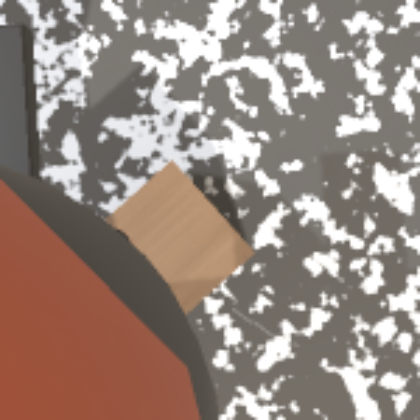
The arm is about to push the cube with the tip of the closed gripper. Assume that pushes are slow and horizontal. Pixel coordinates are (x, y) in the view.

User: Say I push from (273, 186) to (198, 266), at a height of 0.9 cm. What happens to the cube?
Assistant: It slides, and turns clockwise by about 40° (seen from above).
